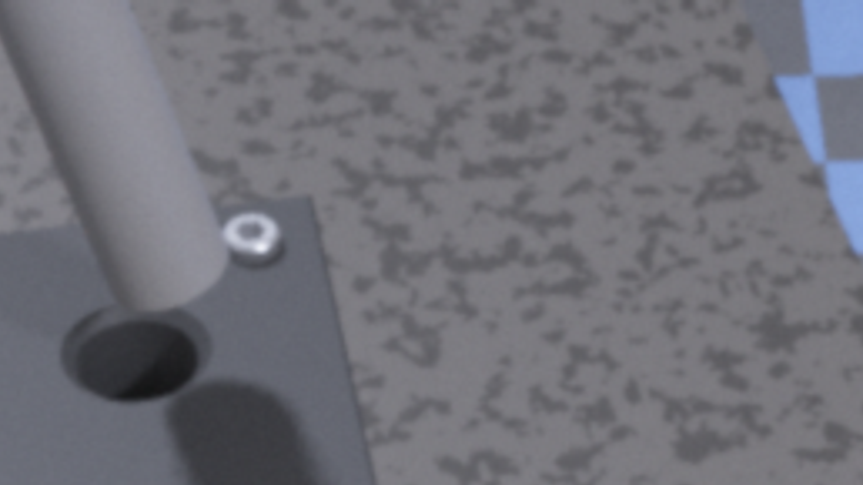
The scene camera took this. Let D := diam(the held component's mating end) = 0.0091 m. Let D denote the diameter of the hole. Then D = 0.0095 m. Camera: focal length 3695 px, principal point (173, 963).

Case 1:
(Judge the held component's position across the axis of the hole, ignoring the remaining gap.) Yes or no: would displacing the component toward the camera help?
No
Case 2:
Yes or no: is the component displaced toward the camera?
Yes
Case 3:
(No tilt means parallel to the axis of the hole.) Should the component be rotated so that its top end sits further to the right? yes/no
yes
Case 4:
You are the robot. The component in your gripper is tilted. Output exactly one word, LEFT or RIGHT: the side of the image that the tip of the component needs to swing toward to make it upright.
LEFT
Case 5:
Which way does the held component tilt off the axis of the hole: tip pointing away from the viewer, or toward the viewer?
toward
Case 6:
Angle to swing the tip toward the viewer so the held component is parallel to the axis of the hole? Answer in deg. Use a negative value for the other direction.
-3.8
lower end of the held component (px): (169, 269)
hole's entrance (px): (136, 351)
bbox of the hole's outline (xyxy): [73, 309, 198, 393]
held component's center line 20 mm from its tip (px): (75, 47)
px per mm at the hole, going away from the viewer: 8.8
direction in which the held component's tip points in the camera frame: [0.33, 0.64, 0.70]
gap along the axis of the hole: 9.1 mm
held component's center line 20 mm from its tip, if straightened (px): (152, 43)
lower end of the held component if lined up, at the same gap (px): (127, 255)
